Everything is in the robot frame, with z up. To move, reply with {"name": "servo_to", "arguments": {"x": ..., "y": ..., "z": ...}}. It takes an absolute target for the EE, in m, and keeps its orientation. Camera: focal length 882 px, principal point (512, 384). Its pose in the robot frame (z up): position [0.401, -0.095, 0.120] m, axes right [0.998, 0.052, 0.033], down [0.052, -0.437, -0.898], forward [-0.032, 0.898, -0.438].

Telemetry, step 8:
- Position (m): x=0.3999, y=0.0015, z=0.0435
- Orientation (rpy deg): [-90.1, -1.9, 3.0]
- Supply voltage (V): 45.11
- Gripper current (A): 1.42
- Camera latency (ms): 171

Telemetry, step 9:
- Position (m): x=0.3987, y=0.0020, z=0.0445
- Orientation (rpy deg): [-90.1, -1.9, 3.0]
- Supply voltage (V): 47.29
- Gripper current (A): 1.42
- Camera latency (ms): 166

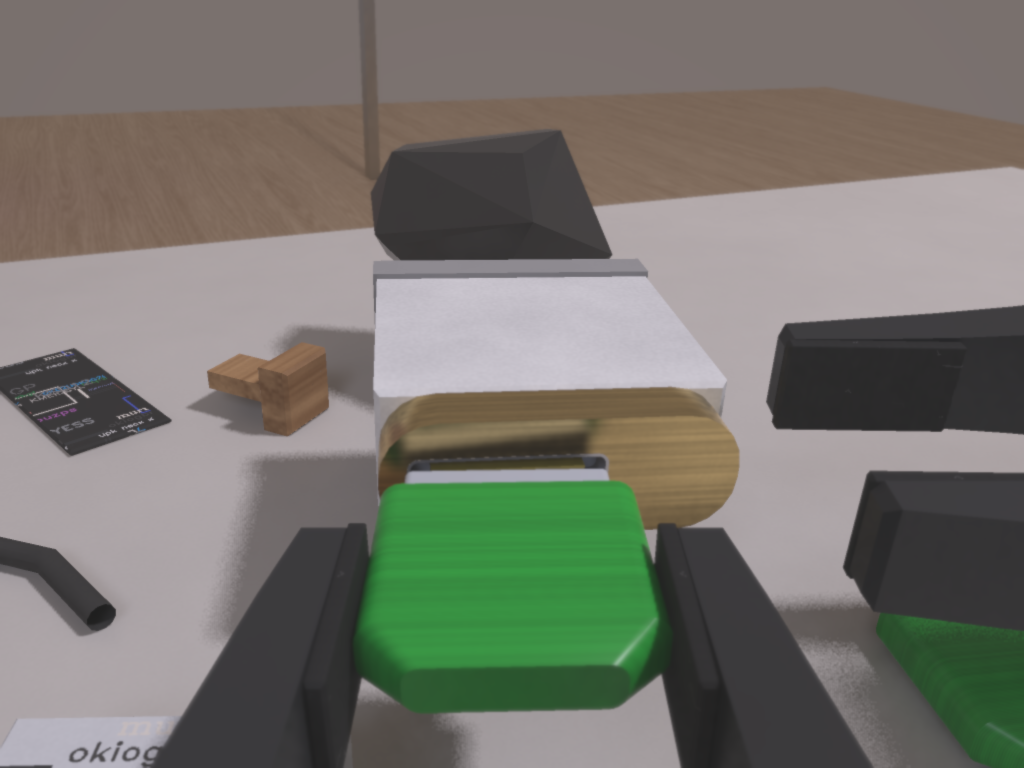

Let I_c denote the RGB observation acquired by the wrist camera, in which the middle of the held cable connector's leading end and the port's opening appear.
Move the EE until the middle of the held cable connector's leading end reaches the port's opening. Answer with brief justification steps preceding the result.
Now at x=0.3987, y=0.0020, z=0.0445
Move by x=0.0001, y=0.0049, z=-0.0013
x: 0.3987 + 0.0001 = 0.3988
y: 0.0020 + 0.0049 = 0.0069
z: 0.0445 - 0.0013 = 0.0432
Answer: {"name": "servo_to", "arguments": {"x": 0.3988, "y": 0.0069, "z": 0.0432}}

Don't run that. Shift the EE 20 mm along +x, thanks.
{"name": "servo_to", "arguments": {"x": 0.4187, "y": 0.0020, "z": 0.0445}}

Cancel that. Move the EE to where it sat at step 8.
{"name": "servo_to", "arguments": {"x": 0.3999, "y": 0.0015, "z": 0.0435}}
